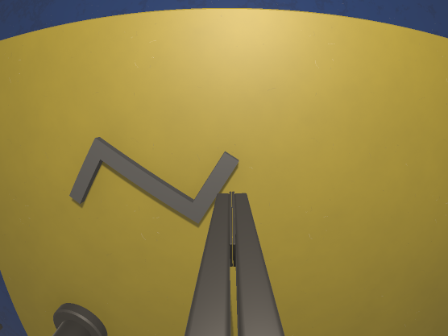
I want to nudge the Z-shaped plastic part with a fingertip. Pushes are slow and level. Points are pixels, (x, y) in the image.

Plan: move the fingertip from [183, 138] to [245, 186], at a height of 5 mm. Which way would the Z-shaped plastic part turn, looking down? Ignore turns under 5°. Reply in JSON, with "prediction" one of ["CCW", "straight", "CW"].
{"prediction": "CW"}

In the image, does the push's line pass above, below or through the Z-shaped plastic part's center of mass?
Above it

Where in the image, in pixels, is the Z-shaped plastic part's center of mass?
[146, 179]
